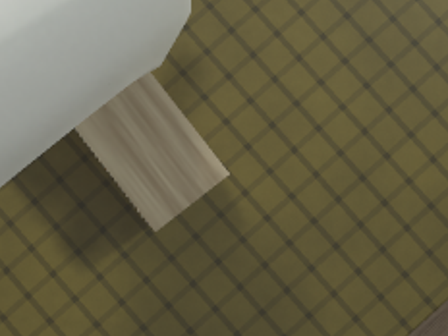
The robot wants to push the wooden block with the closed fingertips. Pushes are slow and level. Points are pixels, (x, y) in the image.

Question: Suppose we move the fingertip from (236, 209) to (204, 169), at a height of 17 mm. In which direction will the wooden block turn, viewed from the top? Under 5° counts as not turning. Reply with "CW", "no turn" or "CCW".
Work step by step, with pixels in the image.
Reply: In the image, it goes mostly up.
The center of mass is at (146, 148).
The push's line passes right of the center of mass.
Pushing up, right of the center of mass, turns it counterclockwise.
Answer: CCW
